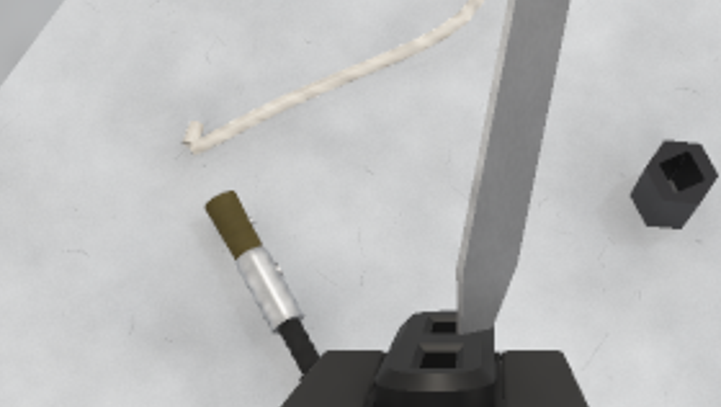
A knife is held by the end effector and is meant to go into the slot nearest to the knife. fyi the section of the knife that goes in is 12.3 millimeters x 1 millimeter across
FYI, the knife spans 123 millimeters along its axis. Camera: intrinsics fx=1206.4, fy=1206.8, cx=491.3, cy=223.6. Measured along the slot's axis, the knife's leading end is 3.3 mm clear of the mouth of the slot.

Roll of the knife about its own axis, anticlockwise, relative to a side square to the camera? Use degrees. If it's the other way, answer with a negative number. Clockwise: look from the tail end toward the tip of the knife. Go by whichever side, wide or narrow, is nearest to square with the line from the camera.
-30

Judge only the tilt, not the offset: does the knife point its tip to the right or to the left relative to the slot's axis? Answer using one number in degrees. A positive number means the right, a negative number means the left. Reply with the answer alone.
-11

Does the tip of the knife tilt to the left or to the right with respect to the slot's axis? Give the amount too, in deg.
Left, 11 degrees

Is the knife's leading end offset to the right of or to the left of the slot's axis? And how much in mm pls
Right, 4.4 mm

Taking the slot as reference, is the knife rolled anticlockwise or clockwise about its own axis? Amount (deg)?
Clockwise, 32 degrees

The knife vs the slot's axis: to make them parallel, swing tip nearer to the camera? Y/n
Yes

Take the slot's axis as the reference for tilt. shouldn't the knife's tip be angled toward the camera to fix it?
yes

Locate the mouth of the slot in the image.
(438, 355)

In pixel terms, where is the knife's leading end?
(475, 330)

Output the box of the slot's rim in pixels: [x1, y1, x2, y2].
[417, 344, 457, 367]

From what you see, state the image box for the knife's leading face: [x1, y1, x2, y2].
[457, 327, 492, 334]

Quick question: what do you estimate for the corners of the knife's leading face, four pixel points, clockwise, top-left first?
(457, 333), (489, 327), (492, 328), (460, 334)

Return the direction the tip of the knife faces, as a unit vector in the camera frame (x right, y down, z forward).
[-0.19, 0.97, 0.15]

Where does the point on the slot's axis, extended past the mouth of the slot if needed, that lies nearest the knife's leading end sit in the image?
(438, 328)

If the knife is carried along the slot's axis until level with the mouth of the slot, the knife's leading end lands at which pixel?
(475, 358)

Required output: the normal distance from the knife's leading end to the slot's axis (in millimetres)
4.9 mm
